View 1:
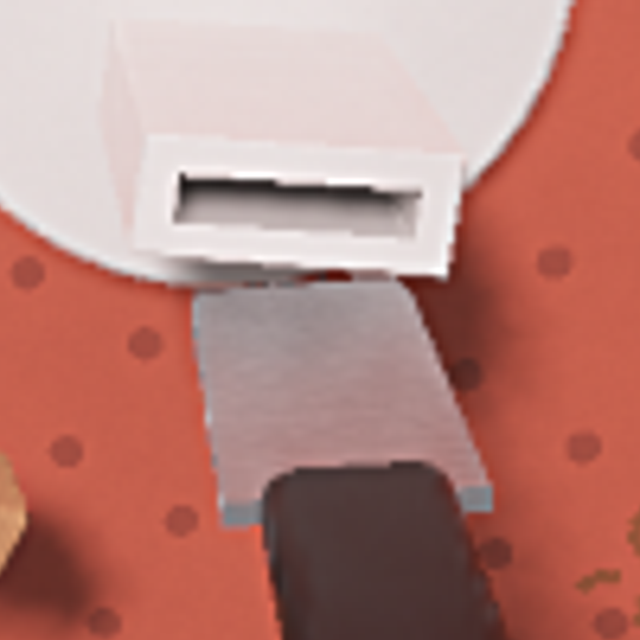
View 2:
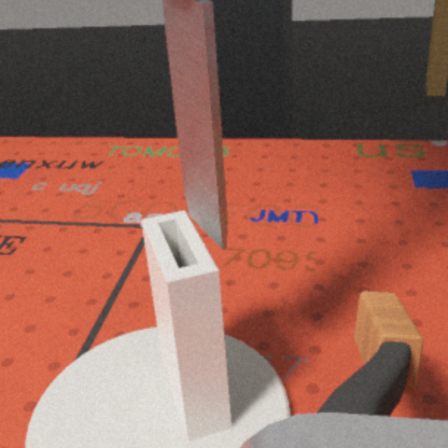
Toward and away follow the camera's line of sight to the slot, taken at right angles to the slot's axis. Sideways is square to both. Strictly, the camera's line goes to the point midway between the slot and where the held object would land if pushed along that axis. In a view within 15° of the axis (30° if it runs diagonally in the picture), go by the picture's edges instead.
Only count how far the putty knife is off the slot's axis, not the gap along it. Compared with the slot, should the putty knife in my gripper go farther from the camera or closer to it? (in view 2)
It should go closer to the camera.

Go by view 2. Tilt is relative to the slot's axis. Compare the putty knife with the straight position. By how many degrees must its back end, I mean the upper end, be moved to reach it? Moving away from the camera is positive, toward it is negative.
+3°

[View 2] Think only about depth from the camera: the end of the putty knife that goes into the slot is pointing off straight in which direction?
Away from the camera

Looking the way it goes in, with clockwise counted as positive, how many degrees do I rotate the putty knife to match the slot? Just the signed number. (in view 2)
+10

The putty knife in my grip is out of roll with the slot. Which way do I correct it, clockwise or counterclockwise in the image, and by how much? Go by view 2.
Clockwise, by 10°.

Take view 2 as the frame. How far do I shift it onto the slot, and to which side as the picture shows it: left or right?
8.0 mm to the left

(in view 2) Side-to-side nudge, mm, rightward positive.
-8.0 mm

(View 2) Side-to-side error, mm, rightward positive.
8.0 mm
